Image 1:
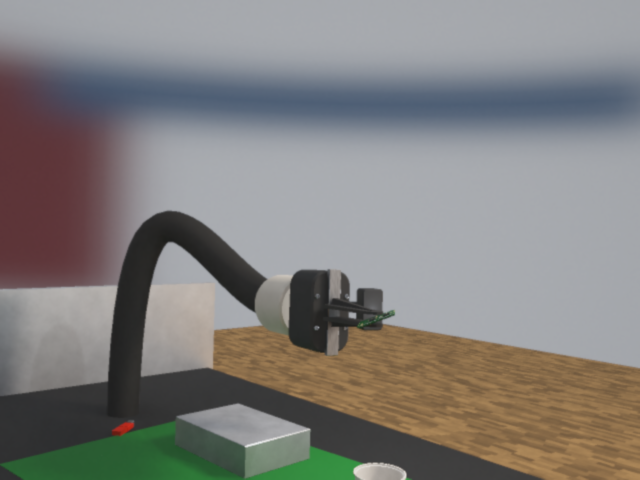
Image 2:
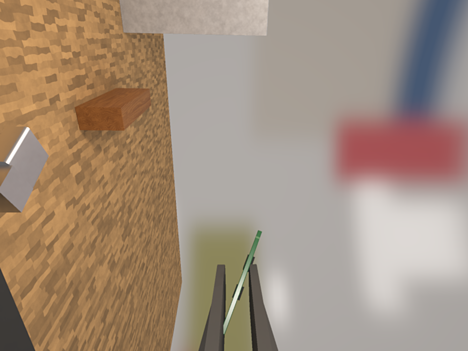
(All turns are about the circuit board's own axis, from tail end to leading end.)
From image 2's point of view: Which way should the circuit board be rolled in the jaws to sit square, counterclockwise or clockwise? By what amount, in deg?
22.4 degrees counterclockwise
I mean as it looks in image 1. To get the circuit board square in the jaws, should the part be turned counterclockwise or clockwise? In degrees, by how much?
22.4 degrees clockwise
